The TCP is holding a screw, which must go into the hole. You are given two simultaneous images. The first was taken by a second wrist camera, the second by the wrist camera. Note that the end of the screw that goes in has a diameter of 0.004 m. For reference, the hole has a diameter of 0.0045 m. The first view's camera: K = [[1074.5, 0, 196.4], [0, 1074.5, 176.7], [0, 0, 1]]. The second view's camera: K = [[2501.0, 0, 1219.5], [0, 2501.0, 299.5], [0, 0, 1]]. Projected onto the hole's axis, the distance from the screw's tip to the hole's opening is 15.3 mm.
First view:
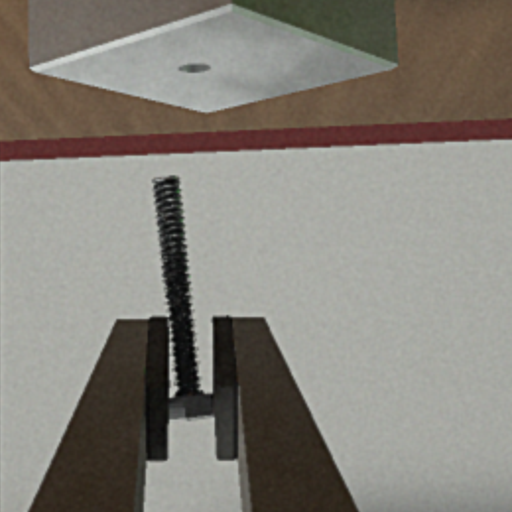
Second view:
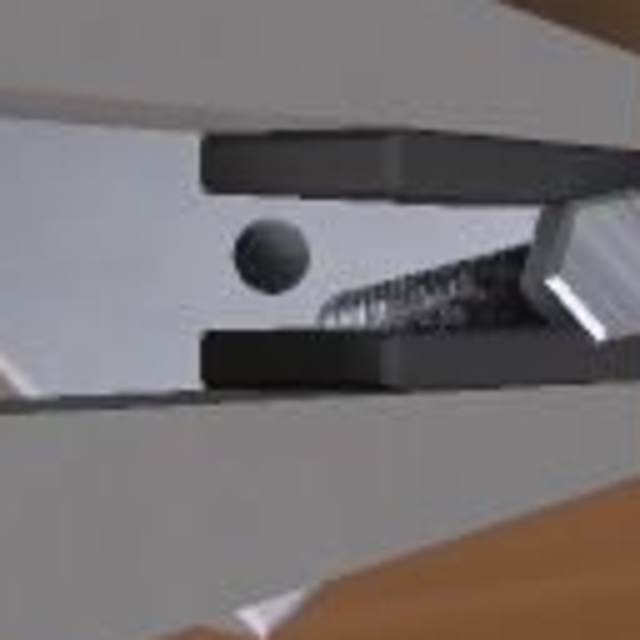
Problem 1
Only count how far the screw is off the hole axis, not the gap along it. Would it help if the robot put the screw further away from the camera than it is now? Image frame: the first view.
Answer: Yes

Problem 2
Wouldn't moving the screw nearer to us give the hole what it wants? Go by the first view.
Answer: No
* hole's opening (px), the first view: (194, 68)
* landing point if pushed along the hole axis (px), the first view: (162, 66)
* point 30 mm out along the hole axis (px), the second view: (492, 236)

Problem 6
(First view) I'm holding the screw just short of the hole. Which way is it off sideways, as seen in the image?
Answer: Left.

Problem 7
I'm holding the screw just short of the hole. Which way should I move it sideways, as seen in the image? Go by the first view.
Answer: Right.
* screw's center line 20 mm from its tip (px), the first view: (182, 330)

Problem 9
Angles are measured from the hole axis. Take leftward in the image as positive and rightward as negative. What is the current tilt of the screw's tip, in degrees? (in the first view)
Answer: 5°

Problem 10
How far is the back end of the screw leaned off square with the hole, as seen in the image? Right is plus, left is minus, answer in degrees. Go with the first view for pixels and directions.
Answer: 5°
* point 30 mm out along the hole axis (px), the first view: (201, 289)
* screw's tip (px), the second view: (351, 327)
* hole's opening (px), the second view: (271, 256)
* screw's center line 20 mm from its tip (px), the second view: (513, 289)
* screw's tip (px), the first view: (165, 178)
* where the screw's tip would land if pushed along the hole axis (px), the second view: (249, 330)

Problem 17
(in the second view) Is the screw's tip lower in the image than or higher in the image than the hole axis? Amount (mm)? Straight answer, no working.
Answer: 4.2 mm lower

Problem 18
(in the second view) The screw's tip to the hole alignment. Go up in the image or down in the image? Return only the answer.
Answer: up

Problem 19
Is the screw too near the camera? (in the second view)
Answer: Yes
